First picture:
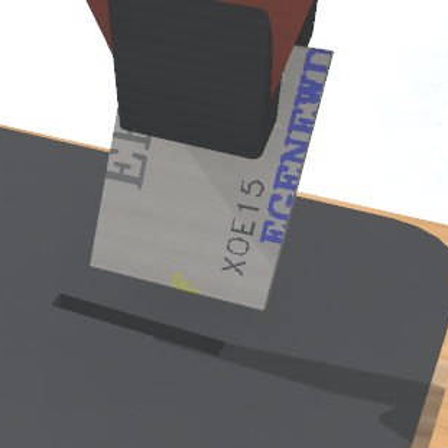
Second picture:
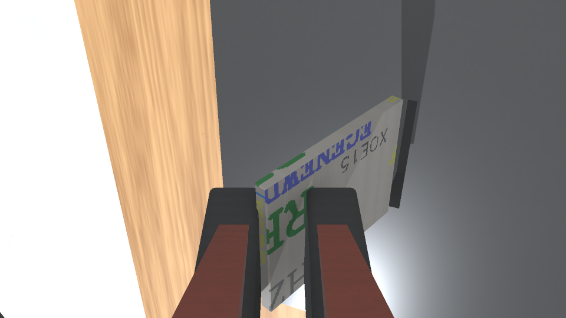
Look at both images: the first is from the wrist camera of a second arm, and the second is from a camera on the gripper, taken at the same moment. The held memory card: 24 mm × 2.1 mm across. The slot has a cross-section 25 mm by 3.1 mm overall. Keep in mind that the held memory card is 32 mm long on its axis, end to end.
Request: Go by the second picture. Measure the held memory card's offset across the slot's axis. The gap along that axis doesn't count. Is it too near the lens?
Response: Yes
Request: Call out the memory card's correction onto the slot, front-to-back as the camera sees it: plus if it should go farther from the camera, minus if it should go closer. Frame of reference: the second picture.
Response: +5 mm
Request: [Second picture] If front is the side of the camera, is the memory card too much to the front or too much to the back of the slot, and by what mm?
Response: Too much to the front, 5 mm.
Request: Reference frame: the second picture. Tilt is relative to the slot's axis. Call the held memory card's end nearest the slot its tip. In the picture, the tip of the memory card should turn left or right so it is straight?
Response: left
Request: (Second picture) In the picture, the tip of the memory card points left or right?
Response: right
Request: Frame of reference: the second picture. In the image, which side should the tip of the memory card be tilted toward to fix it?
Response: Left
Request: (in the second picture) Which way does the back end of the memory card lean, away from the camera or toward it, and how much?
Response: Away from the camera, 5 degrees.
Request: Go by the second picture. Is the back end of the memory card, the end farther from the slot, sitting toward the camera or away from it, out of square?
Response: Away from it
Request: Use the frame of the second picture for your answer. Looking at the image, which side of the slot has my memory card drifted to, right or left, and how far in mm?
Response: Left, 2 mm
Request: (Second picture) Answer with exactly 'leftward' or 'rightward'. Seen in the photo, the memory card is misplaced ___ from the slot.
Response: leftward
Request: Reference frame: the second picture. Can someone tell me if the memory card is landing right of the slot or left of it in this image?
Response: It's landing left of it.
